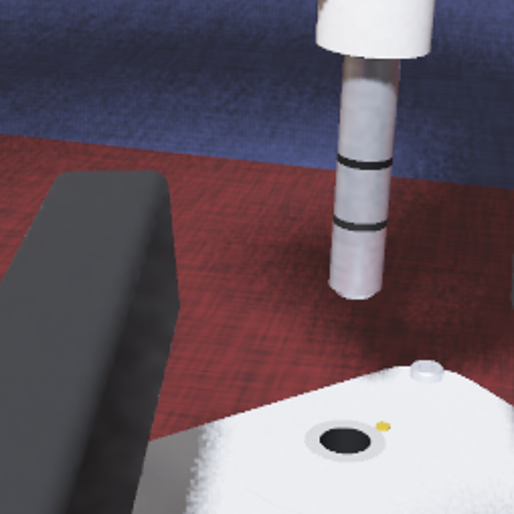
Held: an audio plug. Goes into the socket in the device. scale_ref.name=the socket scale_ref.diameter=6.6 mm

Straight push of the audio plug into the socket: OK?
Yes. It's lined up and straight, so guide it straight in.
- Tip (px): (354, 291)
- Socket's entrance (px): (345, 440)
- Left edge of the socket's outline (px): (319, 439)
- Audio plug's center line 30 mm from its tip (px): (373, 44)
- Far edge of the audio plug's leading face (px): (355, 284)
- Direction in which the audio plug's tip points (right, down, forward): [-0.09, 0.91, 0.40]
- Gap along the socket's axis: 21 mm
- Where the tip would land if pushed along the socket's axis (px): (344, 440)
